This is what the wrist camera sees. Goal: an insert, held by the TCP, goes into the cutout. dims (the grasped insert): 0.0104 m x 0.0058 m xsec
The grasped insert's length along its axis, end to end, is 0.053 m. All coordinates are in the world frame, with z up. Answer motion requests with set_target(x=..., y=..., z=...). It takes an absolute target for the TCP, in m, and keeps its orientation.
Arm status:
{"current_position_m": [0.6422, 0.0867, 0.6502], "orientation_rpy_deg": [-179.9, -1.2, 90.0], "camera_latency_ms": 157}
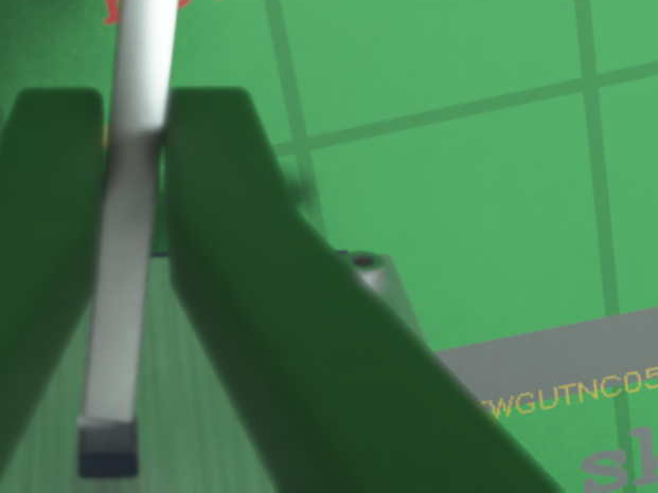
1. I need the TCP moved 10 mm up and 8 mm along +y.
set_target(x=0.6422, y=0.0947, z=0.6602)
